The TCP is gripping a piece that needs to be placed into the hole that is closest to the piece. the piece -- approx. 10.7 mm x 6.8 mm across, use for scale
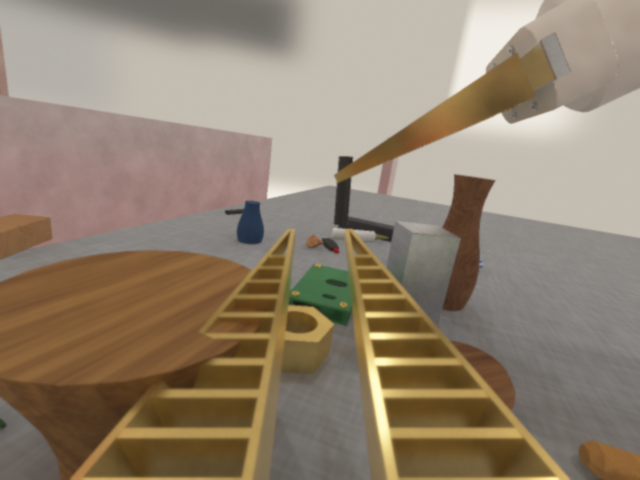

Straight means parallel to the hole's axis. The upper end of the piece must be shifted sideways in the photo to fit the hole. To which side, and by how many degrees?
Right, 4.1°
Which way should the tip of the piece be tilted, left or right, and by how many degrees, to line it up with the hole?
Left, 4.1 degrees
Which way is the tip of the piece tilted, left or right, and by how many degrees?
Right, 4.1 degrees
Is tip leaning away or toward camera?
toward
